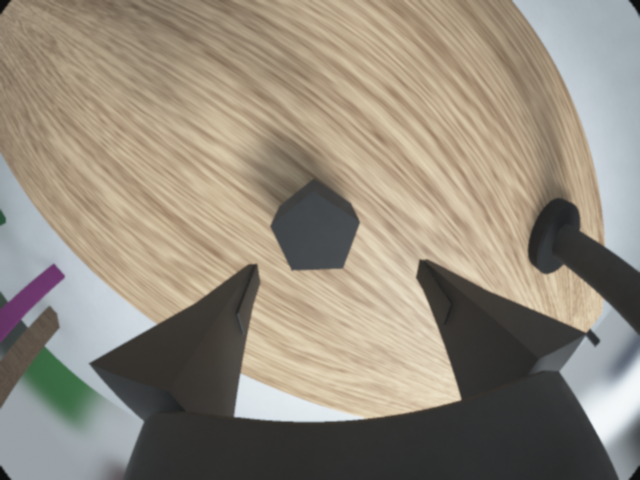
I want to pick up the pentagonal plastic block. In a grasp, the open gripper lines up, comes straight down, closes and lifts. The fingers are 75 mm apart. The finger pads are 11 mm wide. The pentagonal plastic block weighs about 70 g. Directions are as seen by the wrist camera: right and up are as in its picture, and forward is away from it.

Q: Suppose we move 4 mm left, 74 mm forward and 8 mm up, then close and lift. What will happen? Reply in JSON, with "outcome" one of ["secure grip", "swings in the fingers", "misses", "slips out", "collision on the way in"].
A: {"outcome": "secure grip"}
